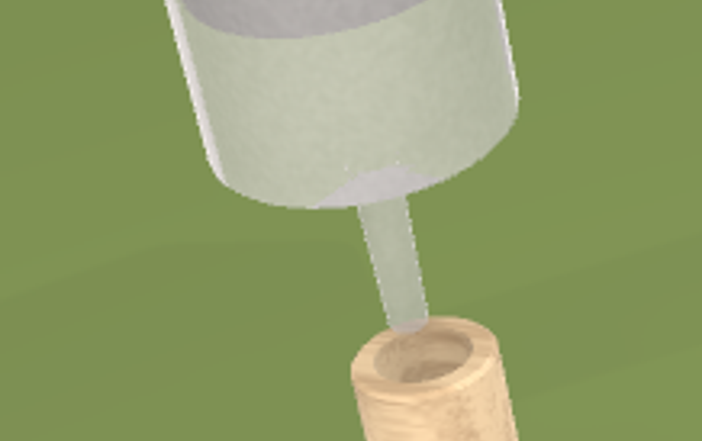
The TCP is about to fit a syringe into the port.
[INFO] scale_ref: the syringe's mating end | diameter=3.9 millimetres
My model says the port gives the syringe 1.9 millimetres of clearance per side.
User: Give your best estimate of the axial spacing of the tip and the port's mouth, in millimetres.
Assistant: 0.2 mm
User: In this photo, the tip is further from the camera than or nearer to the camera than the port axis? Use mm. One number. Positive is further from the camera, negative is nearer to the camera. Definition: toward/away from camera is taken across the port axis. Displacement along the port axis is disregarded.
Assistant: 4.9
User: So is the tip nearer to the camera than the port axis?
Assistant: no
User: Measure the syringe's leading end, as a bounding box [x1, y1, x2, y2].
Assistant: [389, 310, 428, 333]
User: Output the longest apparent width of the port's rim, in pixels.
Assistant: 101 px
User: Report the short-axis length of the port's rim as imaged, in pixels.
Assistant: 53 px
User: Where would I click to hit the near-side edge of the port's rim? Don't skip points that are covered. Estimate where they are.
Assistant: [429, 380]
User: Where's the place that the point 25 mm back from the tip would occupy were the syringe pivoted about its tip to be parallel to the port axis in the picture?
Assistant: [342, 34]
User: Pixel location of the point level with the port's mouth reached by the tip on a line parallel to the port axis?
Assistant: [409, 324]
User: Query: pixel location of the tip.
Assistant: [409, 322]
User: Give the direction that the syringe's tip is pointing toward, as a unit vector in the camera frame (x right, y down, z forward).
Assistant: [0.14, 0.78, 0.62]
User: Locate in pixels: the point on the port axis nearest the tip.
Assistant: [422, 352]
